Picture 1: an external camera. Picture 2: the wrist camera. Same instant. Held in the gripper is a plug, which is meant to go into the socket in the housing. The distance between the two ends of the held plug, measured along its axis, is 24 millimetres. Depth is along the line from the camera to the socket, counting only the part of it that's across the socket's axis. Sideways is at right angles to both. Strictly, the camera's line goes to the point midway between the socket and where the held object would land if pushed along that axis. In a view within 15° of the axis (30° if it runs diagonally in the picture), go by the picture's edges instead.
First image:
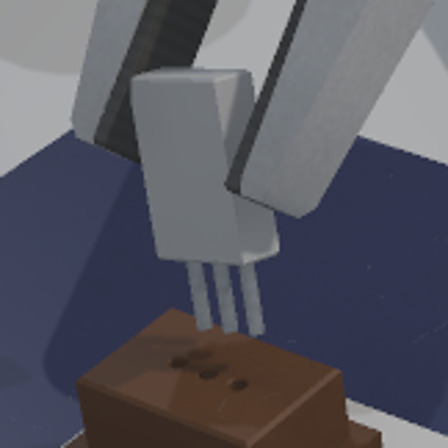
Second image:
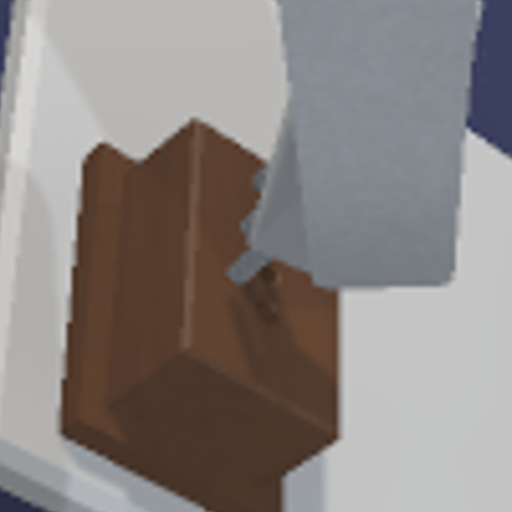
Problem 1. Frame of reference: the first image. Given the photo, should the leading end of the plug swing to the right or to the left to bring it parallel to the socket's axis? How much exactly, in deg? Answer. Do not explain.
0 degrees
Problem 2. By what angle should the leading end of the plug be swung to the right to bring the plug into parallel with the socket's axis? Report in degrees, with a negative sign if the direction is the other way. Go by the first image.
0
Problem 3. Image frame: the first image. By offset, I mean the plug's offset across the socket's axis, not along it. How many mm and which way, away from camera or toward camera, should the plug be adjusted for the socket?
2.6 mm toward the camera.
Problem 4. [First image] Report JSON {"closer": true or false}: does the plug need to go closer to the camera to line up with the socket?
{"closer": true}
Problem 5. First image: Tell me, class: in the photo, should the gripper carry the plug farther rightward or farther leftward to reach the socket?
It should carry it farther leftward.
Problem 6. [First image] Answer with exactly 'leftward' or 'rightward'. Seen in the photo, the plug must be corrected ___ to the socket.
leftward
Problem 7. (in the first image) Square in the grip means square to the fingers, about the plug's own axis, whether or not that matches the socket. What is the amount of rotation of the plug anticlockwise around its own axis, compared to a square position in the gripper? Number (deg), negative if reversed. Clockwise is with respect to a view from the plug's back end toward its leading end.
-6
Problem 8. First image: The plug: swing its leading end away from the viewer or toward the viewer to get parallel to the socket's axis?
away
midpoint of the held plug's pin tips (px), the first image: x=231, y=330
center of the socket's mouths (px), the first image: x=207, y=372
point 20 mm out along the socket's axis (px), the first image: x=177, y=190
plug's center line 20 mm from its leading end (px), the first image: x=196, y=118
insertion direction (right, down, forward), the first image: [0.02, 0.82, 0.57]
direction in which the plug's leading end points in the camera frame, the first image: [0.11, 0.96, 0.24]
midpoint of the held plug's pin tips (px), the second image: x=250, y=228
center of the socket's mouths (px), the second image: x=269, y=271
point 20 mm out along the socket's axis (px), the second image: x=488, y=114
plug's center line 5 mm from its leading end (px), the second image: x=284, y=197
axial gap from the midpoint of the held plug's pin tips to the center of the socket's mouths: 2.4 mm
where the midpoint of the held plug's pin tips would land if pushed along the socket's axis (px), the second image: x=226, y=246
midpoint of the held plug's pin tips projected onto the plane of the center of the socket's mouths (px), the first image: x=234, y=351
